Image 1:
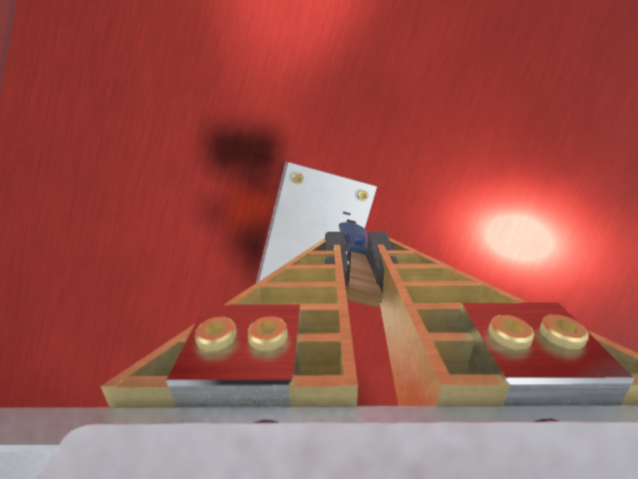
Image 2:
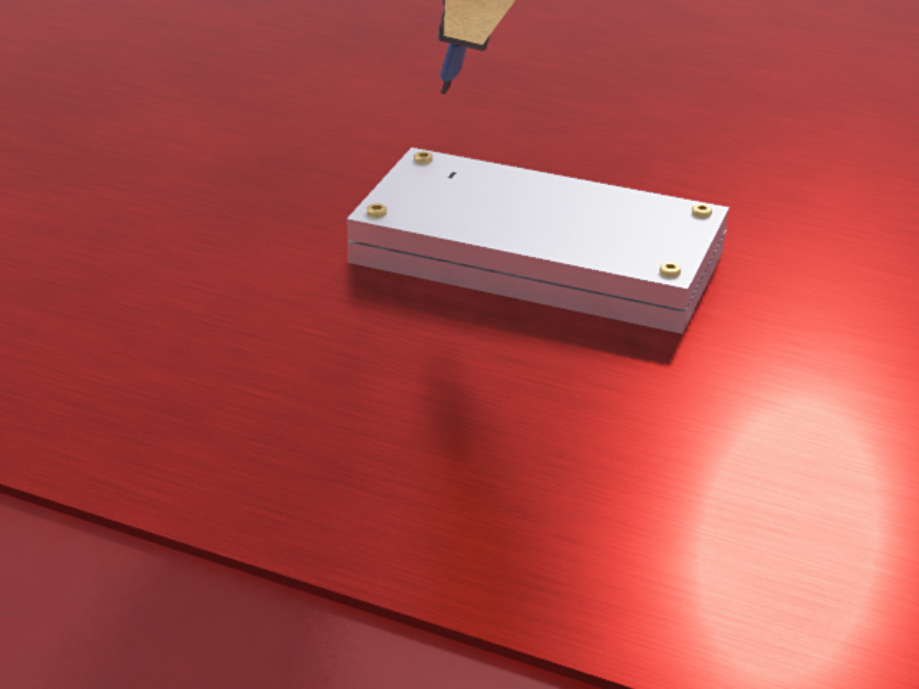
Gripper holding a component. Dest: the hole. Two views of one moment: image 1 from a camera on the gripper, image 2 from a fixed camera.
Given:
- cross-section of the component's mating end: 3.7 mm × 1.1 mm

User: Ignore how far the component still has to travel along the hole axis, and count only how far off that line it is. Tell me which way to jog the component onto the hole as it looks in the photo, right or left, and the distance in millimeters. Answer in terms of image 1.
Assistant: Right, 5.9 millimeters
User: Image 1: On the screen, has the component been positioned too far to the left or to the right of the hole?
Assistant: It has been positioned too far to the left.
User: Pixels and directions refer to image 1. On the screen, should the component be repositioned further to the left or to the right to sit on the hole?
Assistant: It should be repositioned further to the right.
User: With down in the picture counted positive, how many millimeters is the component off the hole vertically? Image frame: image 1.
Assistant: -1.7 mm
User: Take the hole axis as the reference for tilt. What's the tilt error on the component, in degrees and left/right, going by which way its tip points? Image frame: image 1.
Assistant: 12.4° right
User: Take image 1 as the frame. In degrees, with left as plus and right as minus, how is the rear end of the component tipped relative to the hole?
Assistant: +12.4°
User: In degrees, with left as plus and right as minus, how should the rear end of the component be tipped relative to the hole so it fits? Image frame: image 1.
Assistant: -12.4°
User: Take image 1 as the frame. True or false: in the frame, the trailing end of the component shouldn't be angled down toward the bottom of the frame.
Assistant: True
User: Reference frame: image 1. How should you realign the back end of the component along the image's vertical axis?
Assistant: Tilt it up
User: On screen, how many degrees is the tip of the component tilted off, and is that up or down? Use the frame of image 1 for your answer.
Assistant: 12.5°, up
